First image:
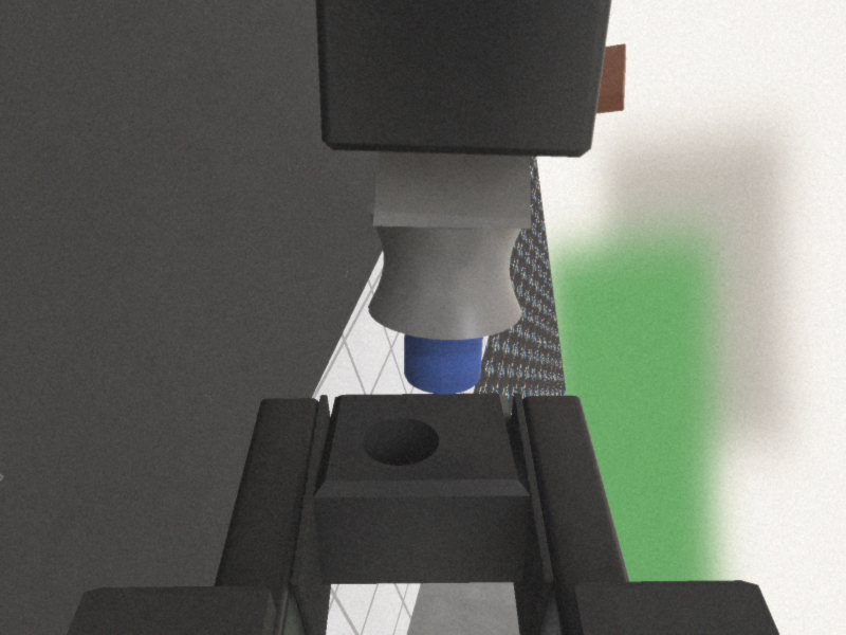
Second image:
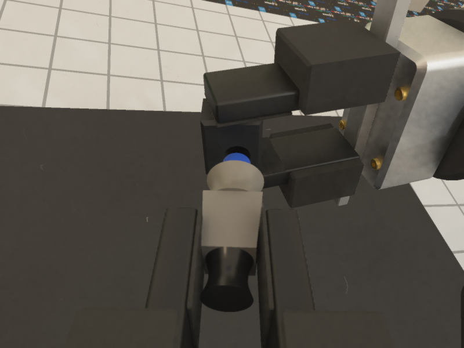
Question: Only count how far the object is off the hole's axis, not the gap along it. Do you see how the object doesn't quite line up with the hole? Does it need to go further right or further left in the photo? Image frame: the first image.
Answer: It needs to go further left.

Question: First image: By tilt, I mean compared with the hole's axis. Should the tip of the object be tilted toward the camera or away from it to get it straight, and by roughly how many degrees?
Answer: Away from the camera, 3°

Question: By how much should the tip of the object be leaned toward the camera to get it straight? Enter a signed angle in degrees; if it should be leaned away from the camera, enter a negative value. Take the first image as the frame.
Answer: -3°
